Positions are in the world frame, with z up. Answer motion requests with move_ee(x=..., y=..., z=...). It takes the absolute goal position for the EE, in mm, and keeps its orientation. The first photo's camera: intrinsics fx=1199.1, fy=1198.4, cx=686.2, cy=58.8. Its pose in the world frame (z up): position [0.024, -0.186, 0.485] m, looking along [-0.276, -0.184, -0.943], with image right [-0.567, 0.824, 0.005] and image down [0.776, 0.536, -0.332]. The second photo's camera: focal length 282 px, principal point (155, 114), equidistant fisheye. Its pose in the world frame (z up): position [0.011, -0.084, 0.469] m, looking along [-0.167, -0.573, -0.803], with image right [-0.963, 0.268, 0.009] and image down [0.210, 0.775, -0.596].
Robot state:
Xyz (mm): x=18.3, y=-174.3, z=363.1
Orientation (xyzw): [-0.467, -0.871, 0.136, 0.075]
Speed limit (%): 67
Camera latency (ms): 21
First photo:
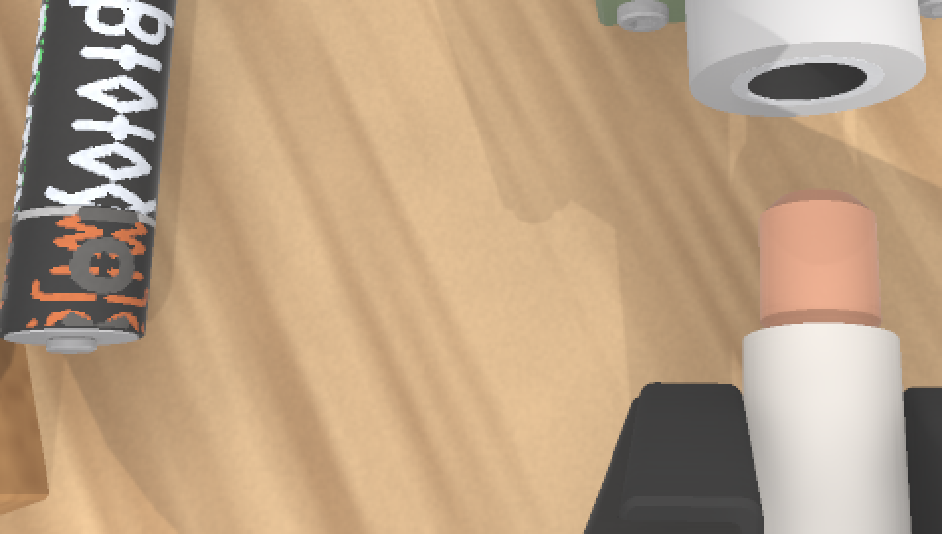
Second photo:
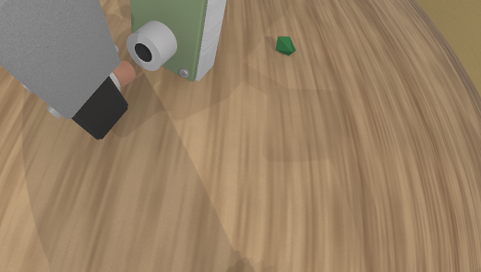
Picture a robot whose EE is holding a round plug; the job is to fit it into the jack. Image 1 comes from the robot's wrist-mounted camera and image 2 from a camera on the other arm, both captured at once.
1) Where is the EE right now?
x=18.3, y=-174.3, z=363.1
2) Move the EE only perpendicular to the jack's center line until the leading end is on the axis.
move_ee(x=18.5, y=-174.5, z=366.2)
